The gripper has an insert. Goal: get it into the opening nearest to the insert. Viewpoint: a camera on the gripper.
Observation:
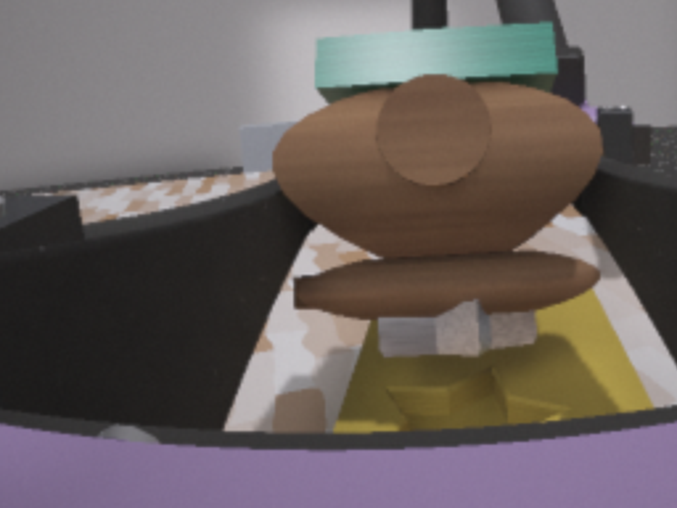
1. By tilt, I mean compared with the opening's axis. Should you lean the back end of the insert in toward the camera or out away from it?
toward
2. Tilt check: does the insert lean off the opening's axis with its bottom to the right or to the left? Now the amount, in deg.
right, 0.1°
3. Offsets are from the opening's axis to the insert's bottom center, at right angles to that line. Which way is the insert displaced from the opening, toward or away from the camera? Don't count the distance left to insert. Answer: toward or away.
away
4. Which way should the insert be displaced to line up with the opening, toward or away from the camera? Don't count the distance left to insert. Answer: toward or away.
toward
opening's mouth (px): (463, 414)
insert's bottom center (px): (454, 348)
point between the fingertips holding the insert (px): (445, 184)
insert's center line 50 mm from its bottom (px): (440, 116)
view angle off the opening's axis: 57.5°
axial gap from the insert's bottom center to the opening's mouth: 15 mm
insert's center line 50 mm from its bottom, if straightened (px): (440, 109)
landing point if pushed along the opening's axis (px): (458, 409)
